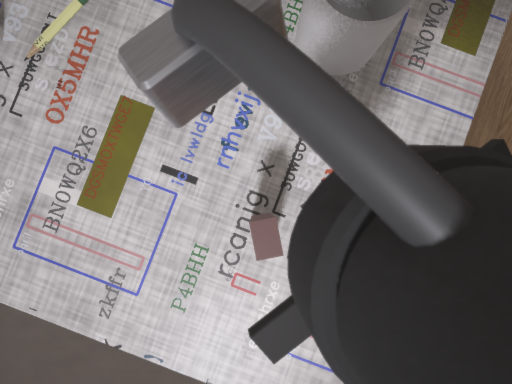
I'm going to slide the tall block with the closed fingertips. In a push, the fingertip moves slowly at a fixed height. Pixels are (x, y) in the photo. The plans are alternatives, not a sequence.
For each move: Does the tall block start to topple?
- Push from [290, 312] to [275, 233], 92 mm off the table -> Yes
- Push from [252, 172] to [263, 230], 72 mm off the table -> Yes
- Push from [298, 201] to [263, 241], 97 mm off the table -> Yes
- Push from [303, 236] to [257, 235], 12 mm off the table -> No
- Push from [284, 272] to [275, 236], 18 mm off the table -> No
